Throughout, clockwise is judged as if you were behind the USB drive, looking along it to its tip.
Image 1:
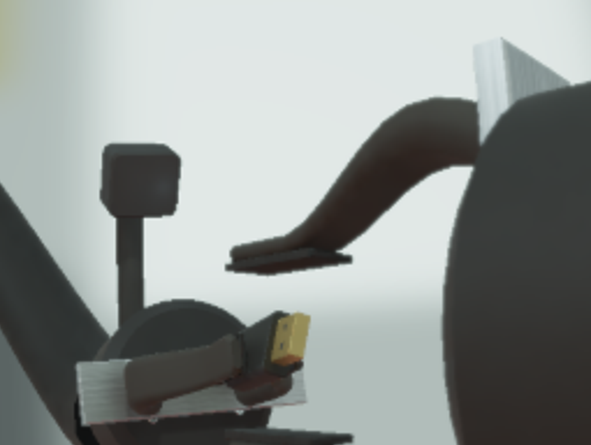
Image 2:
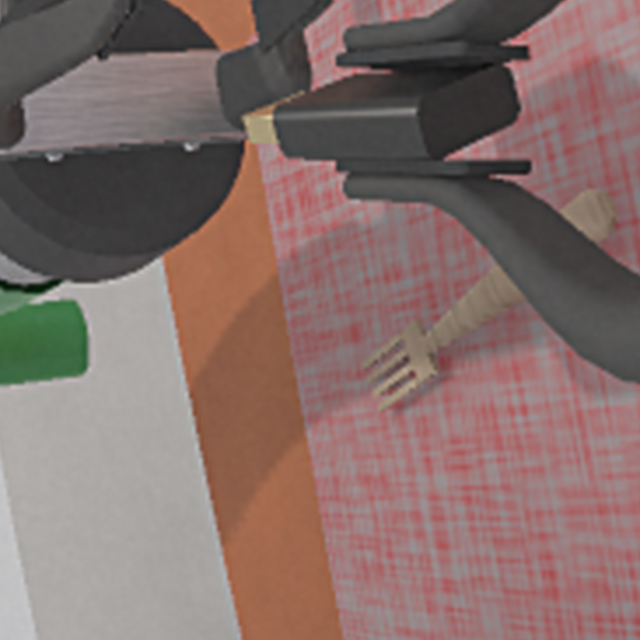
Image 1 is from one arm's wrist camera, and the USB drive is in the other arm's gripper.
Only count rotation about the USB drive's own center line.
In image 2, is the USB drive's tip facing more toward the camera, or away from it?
away
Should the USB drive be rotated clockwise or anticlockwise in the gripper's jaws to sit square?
clockwise
